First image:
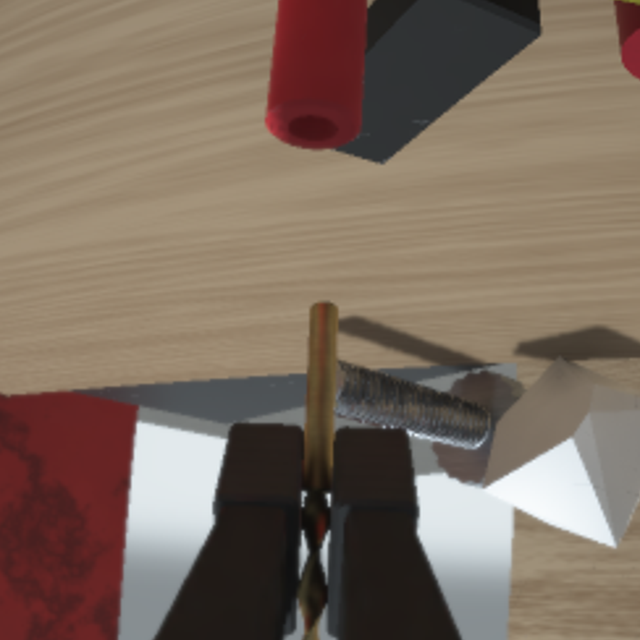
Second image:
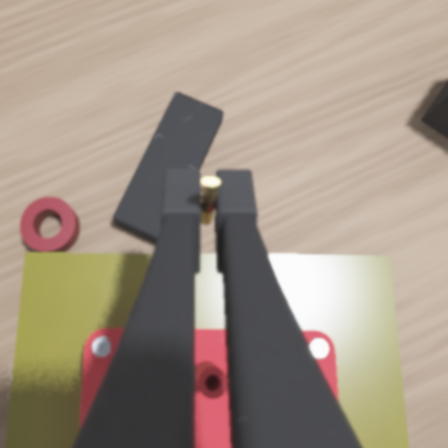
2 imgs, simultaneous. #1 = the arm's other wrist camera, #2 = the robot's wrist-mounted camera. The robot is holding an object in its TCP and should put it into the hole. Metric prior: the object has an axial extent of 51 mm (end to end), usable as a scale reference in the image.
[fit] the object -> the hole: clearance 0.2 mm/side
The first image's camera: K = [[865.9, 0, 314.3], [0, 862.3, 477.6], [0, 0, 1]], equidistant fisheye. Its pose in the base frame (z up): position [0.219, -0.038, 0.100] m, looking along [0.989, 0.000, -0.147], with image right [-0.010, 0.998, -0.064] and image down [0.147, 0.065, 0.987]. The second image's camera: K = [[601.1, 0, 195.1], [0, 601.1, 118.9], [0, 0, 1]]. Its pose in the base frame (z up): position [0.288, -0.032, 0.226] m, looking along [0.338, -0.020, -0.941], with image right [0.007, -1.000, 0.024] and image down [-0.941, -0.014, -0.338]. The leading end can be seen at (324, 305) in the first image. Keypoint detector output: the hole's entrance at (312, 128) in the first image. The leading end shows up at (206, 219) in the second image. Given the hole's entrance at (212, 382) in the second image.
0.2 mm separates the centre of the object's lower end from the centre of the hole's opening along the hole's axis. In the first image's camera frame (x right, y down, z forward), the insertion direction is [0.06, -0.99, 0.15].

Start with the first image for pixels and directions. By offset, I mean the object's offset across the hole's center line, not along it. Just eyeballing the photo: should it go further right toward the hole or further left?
It should go further left.
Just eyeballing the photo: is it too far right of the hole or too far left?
It's too far right.
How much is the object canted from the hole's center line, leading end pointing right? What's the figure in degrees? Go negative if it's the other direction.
-1.3
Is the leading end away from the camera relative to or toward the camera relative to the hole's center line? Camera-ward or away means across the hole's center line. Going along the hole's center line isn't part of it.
Away
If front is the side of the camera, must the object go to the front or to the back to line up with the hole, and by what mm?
To the front, 40 mm.
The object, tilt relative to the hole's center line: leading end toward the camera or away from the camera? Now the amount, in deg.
Away, 2.4 deg
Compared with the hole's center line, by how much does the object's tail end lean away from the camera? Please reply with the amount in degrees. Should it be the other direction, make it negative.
-2.4
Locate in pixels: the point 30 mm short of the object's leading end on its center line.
(314, 553)
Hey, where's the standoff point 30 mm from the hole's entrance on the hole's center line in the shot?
(284, 514)
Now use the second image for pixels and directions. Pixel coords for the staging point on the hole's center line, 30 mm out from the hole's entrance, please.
(220, 394)
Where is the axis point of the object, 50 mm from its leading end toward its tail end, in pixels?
(210, 182)
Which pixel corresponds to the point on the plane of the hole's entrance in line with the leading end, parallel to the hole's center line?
(206, 219)
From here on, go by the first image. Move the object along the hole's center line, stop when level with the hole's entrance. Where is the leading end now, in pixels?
(324, 304)
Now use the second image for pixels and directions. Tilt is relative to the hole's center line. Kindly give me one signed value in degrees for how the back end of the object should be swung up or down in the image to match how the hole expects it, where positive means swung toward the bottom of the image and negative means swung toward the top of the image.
-2.4°
